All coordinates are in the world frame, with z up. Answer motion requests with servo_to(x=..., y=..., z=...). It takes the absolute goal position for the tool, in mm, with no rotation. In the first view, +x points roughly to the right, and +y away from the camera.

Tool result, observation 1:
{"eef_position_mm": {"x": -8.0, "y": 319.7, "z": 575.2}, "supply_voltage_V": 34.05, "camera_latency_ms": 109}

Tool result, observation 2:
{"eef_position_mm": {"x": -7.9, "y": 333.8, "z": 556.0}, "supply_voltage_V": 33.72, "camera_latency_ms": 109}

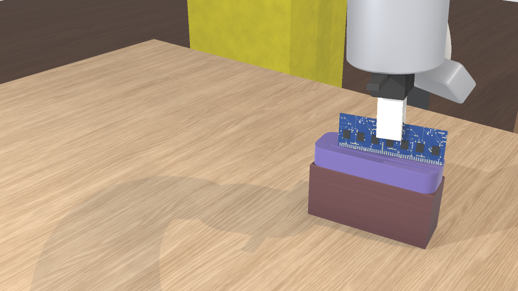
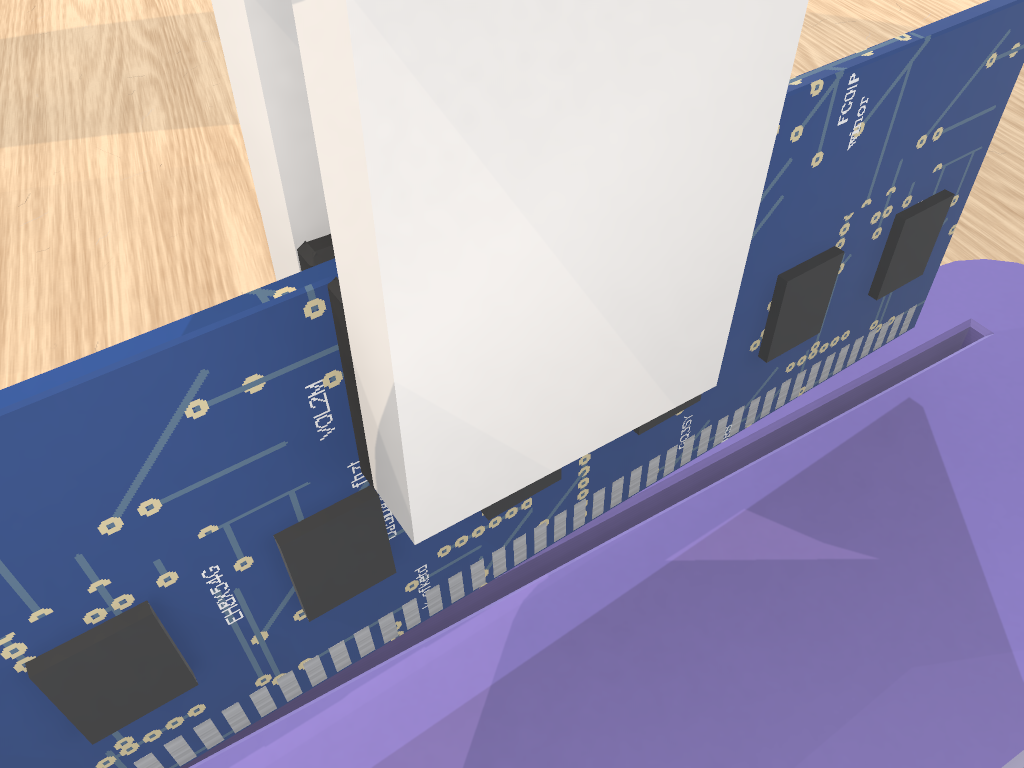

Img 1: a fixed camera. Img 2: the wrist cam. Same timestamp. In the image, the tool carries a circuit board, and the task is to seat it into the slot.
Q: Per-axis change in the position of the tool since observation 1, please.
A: {"x": 0.1, "y": 14.1, "z": -19.2}
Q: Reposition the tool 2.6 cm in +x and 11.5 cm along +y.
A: servo_to(x=18.1, y=448.8, z=556.0)
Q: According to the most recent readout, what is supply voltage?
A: 33.72 V
